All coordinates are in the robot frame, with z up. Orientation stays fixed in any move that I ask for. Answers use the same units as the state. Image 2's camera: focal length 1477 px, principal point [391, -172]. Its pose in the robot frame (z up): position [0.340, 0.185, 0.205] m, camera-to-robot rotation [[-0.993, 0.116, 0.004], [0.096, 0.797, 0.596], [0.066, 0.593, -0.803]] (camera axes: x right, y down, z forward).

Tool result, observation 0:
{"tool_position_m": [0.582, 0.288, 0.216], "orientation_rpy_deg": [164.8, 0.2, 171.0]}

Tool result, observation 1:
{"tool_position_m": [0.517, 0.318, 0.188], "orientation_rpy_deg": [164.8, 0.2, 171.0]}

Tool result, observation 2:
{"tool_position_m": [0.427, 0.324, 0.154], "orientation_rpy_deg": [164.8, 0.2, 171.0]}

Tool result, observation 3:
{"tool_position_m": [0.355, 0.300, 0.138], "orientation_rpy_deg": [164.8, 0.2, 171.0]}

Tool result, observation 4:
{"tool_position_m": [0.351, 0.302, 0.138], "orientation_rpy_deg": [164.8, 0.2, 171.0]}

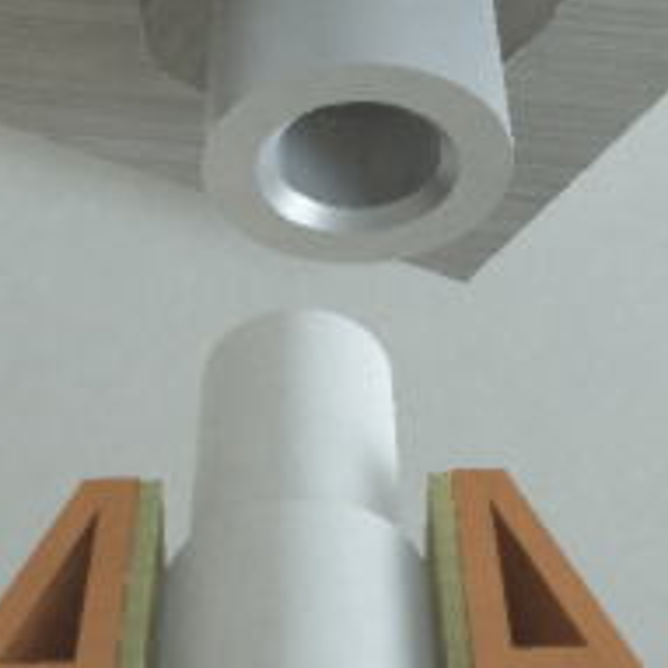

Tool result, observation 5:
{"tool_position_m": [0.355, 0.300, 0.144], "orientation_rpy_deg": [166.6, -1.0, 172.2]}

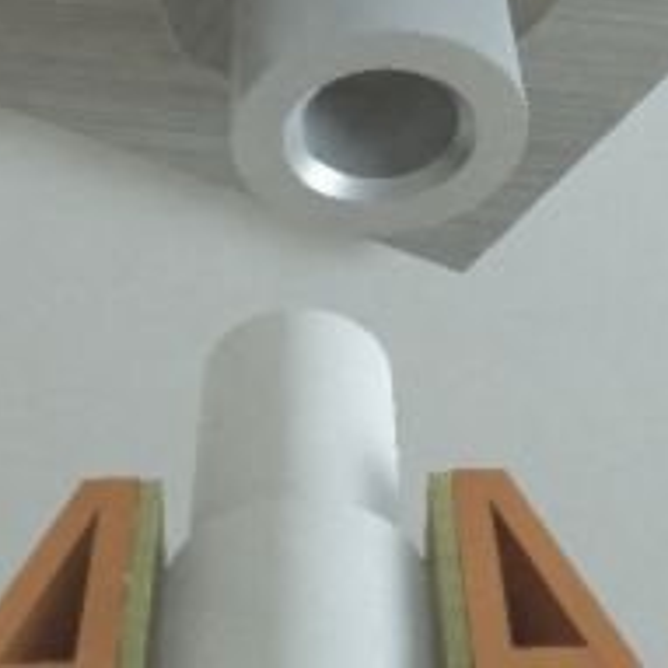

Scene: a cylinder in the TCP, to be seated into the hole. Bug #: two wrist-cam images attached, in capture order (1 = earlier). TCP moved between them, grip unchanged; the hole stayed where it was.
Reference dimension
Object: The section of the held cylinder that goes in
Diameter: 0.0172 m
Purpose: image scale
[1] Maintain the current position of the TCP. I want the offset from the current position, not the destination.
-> [0.000, 0.000, 0.000]

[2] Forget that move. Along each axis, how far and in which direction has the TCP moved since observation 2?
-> [-0.072, -0.024, -0.010]
